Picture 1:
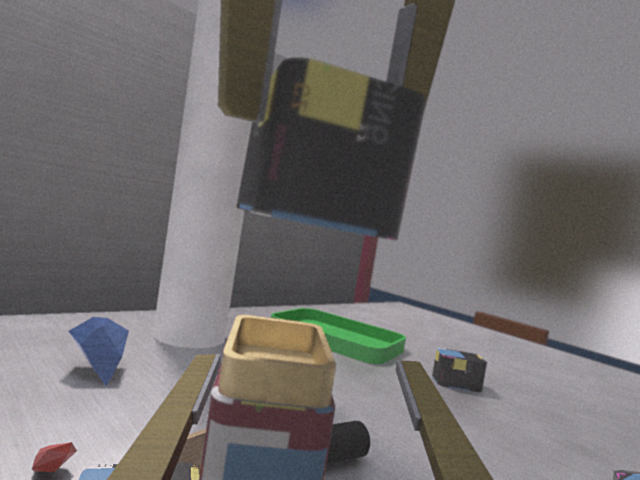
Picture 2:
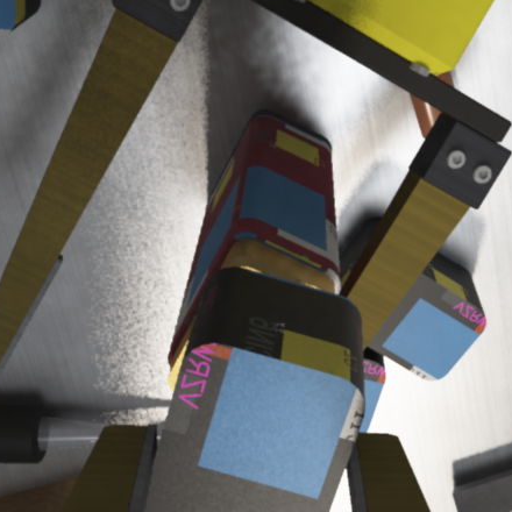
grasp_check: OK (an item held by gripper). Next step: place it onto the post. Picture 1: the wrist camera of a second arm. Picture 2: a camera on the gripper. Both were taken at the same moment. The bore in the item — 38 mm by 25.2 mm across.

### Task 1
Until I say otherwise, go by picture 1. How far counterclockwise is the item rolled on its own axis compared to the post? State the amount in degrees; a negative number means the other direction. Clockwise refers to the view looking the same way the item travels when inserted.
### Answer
+11
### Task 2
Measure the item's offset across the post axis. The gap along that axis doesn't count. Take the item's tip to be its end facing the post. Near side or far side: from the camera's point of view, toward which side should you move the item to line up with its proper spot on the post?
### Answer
Far side
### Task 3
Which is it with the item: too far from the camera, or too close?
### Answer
Too close to the camera, 10.9 mm.
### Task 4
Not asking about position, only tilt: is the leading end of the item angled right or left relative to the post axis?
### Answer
left
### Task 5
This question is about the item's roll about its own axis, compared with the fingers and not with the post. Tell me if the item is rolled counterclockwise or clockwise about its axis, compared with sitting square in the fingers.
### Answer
clockwise
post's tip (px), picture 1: (280, 337)
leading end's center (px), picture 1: (306, 222)
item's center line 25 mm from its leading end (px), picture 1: (328, 111)
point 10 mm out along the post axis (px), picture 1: (286, 298)
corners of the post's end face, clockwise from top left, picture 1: (237, 313), (320, 324), (338, 370), (221, 356)
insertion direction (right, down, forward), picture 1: [-0.16, 0.99, 0.05]
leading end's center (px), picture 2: (260, 379)
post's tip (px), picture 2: (250, 344)
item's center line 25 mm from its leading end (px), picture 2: (247, 463)
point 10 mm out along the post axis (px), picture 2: (247, 369)
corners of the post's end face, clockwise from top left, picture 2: (236, 250), (341, 299), (263, 432), (162, 387)
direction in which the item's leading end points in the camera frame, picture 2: [0.07, -0.32, 0.94]
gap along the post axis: 29.9 mm
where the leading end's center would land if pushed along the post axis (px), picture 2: (267, 301)
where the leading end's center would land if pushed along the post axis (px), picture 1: (286, 352)
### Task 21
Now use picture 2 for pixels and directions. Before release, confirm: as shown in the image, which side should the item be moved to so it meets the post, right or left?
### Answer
Left
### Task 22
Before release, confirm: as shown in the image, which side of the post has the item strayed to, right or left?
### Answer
Right
